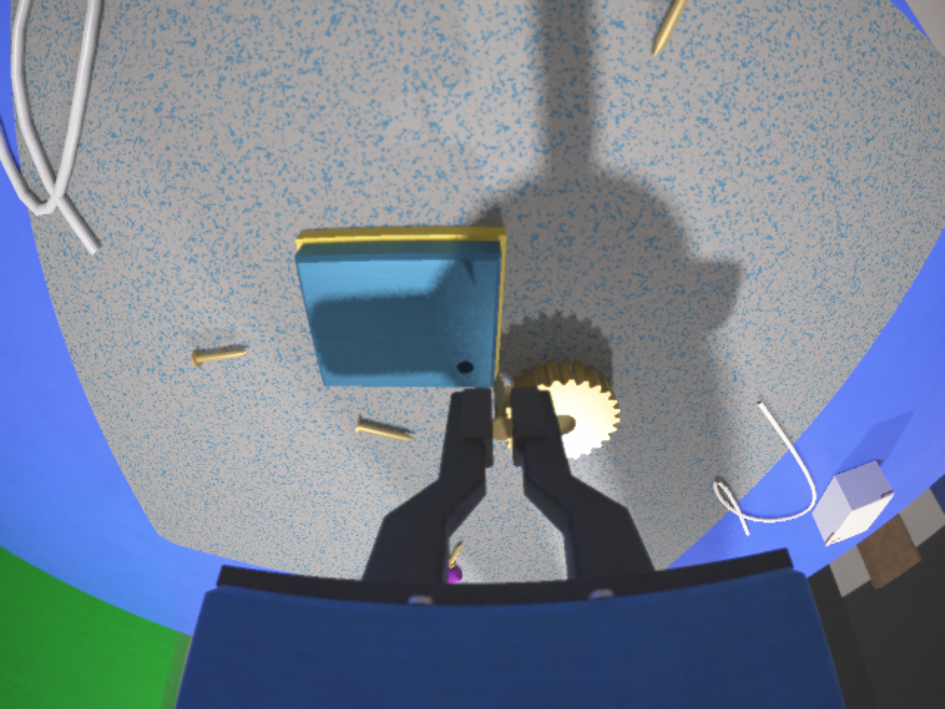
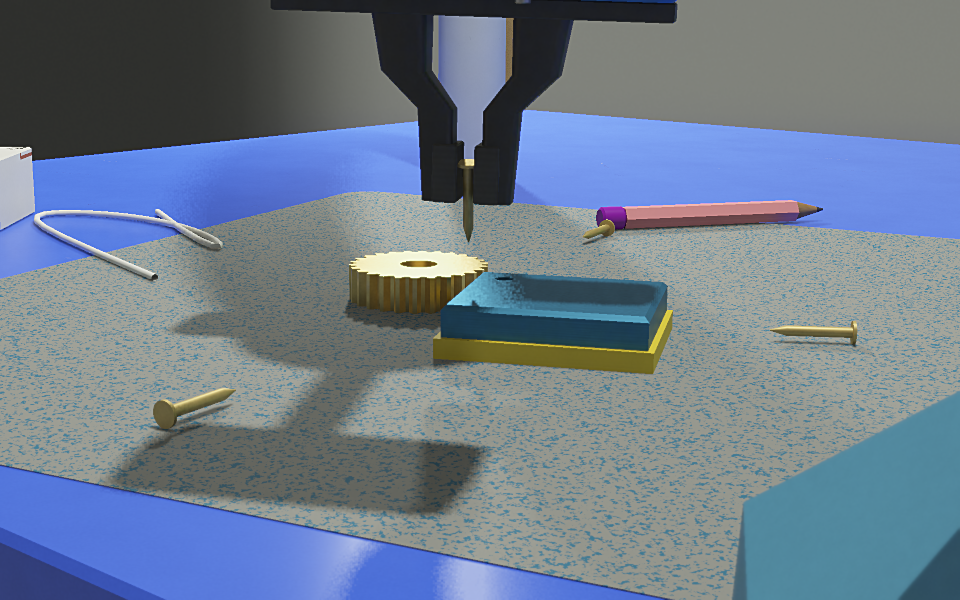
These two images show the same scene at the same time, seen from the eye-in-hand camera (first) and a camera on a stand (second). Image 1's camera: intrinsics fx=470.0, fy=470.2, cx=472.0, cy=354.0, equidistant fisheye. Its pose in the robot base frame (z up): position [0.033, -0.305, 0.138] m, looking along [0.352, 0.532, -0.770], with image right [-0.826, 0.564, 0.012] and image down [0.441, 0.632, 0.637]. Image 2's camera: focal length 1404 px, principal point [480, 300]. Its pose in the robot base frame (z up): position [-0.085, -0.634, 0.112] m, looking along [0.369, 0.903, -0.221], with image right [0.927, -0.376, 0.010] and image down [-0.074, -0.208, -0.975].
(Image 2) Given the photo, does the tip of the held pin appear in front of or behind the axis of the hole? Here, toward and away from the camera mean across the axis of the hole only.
in front
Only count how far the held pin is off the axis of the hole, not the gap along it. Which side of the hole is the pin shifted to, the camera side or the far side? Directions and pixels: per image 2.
The camera side, 6.3 mm.
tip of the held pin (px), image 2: [468, 242]
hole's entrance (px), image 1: [465, 367]
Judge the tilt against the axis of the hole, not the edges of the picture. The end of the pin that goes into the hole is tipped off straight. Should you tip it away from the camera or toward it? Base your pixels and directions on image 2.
toward
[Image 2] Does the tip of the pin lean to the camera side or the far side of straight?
It leans to the far side, by 9°.
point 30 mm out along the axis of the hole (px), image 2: [505, 188]
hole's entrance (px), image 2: [504, 278]
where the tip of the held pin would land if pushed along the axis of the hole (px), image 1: [495, 348]
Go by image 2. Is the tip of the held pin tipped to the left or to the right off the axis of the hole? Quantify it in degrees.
1° right
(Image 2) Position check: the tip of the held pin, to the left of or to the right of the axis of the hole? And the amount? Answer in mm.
11.8 mm left
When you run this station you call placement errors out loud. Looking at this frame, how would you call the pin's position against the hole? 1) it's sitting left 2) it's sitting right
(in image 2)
1
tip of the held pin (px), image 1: [498, 374]
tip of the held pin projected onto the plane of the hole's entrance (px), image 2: [468, 282]
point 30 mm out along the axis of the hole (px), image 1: [465, 434]
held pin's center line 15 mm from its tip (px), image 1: [500, 403]
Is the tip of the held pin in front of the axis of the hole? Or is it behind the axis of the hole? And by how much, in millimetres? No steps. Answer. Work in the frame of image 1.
8.2 mm in front
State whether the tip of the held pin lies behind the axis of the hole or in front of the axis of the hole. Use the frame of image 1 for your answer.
in front
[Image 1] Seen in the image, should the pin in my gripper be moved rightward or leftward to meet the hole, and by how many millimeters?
Leftward, 10.6 mm
